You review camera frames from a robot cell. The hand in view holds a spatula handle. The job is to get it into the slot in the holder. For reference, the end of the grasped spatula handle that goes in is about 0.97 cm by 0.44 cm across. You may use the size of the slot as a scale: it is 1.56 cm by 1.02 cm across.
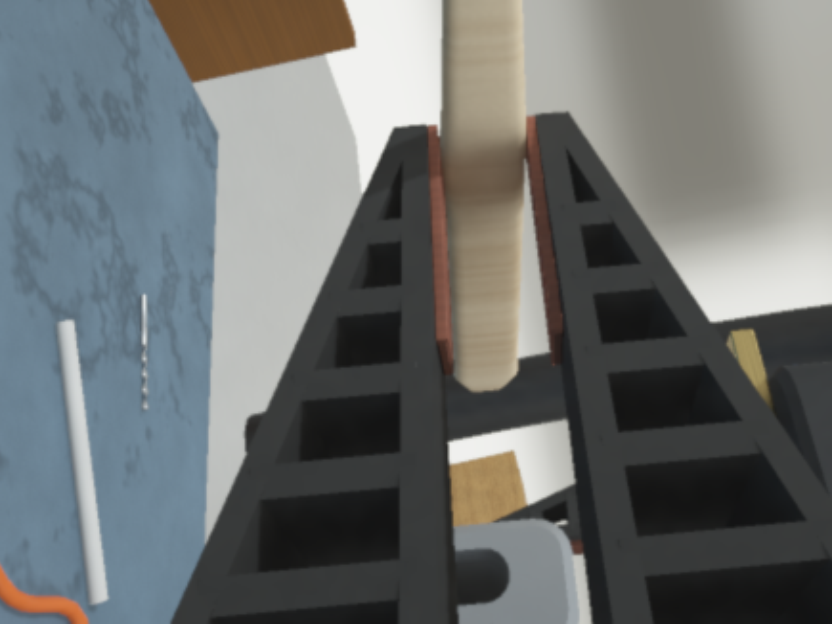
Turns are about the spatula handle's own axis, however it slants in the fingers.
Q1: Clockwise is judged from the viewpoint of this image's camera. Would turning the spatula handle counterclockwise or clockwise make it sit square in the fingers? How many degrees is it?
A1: clockwise, 2 degrees
